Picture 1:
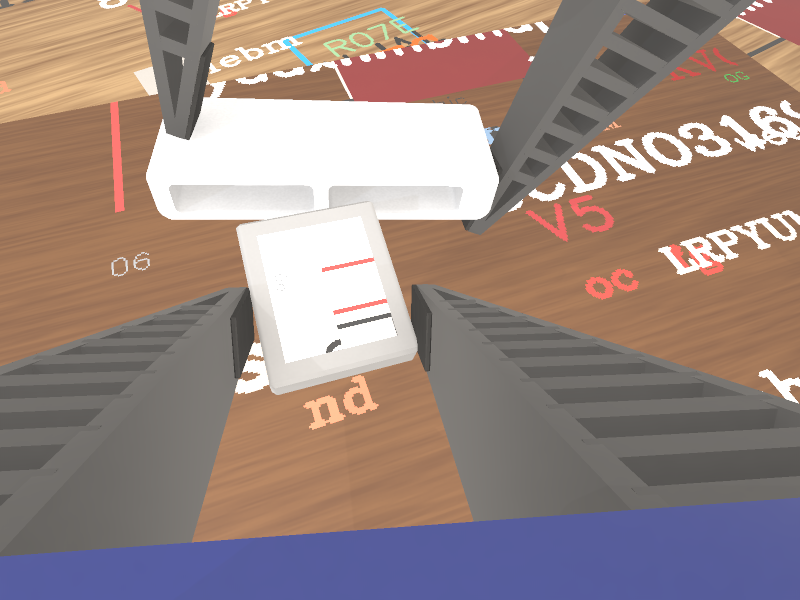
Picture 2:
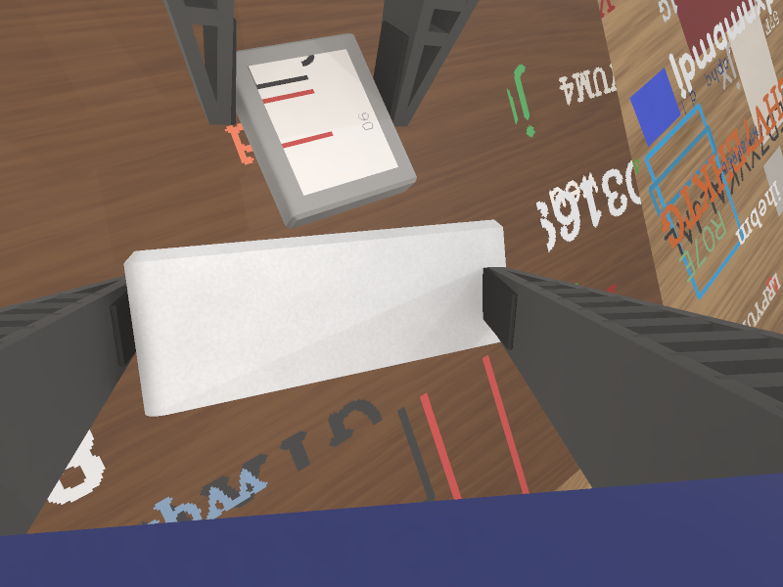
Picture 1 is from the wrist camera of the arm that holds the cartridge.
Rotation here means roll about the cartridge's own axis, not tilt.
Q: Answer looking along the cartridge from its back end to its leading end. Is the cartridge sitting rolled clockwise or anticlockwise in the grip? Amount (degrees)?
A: Clockwise, 2°

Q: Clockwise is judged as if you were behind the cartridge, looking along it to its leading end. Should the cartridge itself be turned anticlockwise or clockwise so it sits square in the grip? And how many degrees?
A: Anticlockwise, 2°

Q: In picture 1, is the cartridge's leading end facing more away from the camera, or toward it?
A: Away
